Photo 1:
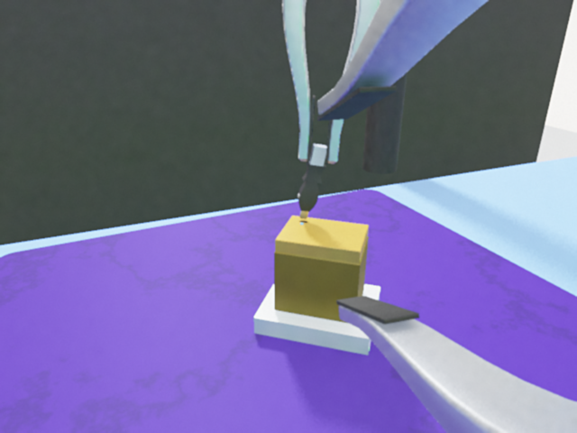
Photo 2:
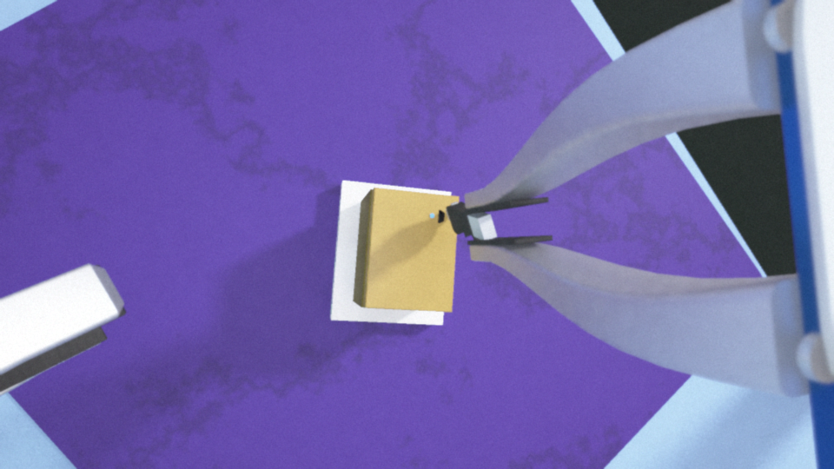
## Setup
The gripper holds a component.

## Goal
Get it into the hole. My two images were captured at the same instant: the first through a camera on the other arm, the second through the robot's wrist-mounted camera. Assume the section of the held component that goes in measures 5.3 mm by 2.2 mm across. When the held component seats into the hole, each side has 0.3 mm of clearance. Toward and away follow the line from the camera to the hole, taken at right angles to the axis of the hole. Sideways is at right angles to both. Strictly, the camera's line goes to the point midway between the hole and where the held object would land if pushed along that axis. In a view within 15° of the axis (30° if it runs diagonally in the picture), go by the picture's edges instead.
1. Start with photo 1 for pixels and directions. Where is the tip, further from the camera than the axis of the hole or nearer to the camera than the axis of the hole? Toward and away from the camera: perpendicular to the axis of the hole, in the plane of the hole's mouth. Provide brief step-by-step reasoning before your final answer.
Photo 1: tip at (302, 218), hole at (303, 221)
Photo 2: tip at (448, 214), hole at (441, 216)
Let g be the gap along the axis, d the offset away from photo 1's camera, and s the offset to the right in photo 1
s ≈ -0.5 mm
In photo 1 it looks 2.2 mm out along the axis: 0.91 g + 0.41 d = 2.2
In photo 2 it looks 3.2 mm out along the axis: 0.28 g + 0.94 d - 0.19 s = 3.2
Solving: g = 1.1 mm, d = 3.0 mm
So: further
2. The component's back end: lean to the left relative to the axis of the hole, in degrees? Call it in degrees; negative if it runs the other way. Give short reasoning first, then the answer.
Tip at (302, 218)
30 mm back along its center line: (313, 175)
If it were straight, that would be at (303, 173)
The difference has a component of 9.3 px to the right
At about 1.64 px/mm, that's 9.3 / 1.64 = 5.7 mm
Its back end leans asin(5.7 / 30) = 11° that way, so its tip points to the left
So: -11
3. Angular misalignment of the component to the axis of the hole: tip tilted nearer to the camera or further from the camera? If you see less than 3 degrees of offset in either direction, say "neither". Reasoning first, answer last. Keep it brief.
If it were straight, the component would be seen about 66° from end-on
It's seen about 64° from end-on
Its back end leans 66 - 64 = 2° nearer to the camera, so its tip points further from the camera
So: neither
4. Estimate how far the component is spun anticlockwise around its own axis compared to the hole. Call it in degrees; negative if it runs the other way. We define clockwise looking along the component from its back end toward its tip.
25
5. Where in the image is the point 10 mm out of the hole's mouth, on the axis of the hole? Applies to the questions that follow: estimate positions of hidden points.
(303, 207)
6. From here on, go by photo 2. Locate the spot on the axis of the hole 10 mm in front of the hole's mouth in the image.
(447, 214)
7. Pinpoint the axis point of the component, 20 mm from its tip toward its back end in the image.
(462, 218)
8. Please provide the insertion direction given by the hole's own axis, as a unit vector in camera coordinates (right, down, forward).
[-0.23, 0.07, 0.97]
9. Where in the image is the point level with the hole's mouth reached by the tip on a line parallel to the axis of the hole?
(447, 214)
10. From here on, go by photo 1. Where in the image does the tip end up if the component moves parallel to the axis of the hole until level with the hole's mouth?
(302, 219)
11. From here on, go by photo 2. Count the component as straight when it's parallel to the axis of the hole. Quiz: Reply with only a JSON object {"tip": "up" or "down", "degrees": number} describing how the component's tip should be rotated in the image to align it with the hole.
{"tip": "down", "degrees": 10}
